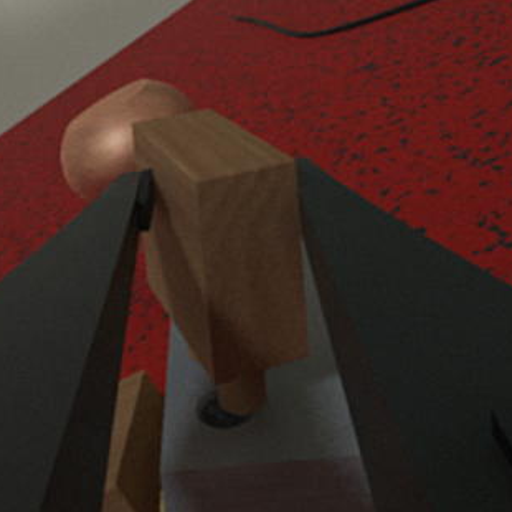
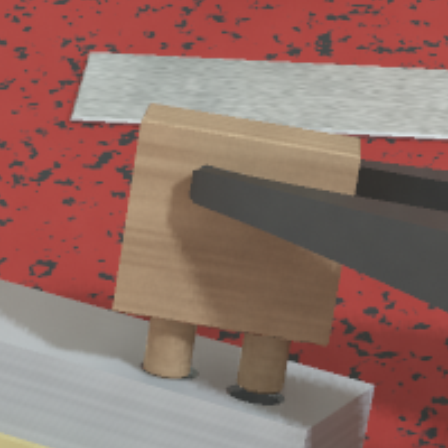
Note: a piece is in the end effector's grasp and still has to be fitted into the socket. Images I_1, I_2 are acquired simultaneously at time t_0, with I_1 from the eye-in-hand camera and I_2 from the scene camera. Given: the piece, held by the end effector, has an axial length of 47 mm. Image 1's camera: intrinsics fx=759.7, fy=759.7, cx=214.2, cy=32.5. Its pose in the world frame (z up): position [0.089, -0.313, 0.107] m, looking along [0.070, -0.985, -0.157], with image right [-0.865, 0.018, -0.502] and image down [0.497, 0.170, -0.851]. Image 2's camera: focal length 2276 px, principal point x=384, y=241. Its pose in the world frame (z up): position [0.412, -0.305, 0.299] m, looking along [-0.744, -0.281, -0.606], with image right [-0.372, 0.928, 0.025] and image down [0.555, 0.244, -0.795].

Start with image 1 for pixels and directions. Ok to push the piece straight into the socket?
Not yet. Turn the piece 20° clockwise, as seen from its rear end. Then guide it straight in.
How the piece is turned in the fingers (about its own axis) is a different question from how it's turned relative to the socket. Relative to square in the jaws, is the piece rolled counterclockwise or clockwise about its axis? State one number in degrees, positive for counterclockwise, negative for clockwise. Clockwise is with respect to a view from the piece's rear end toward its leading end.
20
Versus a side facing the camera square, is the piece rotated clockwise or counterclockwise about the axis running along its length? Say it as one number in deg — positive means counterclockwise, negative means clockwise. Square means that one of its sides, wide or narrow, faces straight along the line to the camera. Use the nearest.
19
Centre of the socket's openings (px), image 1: x=224, y=377
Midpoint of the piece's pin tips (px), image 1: x=225, y=376
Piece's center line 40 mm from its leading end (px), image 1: x=207, y=176
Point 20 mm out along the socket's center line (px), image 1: x=215, y=280
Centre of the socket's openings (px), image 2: x=212, y=382
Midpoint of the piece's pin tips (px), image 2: x=212, y=380
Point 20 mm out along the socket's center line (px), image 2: x=230, y=277
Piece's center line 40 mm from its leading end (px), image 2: x=247, y=167
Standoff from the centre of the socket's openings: 0 mm
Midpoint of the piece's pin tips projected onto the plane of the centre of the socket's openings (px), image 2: x=212, y=381
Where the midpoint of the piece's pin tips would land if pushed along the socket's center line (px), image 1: x=225, y=377
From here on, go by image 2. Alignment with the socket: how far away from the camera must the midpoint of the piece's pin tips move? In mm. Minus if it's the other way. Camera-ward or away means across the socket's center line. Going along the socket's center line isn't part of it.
0
